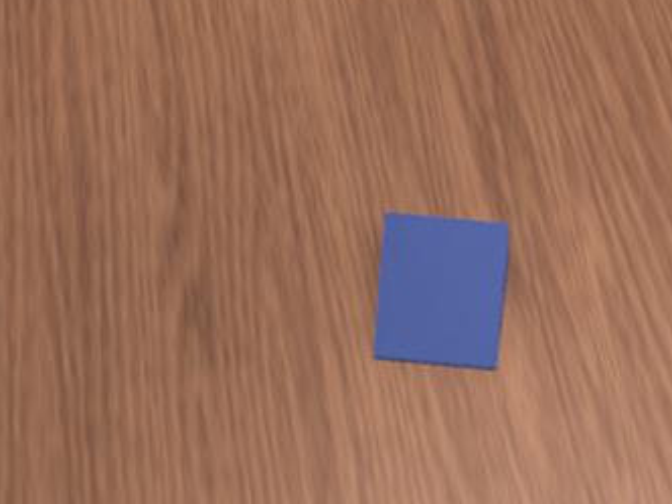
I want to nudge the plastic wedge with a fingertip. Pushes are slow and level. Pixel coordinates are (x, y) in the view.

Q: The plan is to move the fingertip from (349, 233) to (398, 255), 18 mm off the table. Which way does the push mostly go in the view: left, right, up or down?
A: right

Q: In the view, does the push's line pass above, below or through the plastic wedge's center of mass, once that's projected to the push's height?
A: Through it

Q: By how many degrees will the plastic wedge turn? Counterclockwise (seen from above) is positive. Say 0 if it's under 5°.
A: 0
